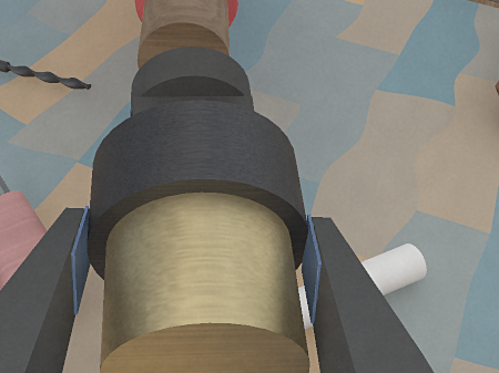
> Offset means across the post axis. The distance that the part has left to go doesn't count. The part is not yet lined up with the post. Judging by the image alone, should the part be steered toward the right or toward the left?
Toward the left
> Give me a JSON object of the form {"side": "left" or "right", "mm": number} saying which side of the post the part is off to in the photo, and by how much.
{"side": "right", "mm": 2.1}
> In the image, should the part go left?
Yes
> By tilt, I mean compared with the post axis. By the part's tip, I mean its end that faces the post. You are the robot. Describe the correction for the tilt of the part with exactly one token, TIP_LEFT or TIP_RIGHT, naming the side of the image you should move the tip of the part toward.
TIP_RIGHT
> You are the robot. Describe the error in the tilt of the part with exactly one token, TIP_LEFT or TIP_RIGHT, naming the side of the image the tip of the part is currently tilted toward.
TIP_LEFT
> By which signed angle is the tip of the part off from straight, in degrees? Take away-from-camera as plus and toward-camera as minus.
-6°
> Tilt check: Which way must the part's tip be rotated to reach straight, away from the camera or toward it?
The tip must be rotated 6° away from the camera.
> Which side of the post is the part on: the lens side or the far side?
the far side
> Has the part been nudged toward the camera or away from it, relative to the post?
Away from it
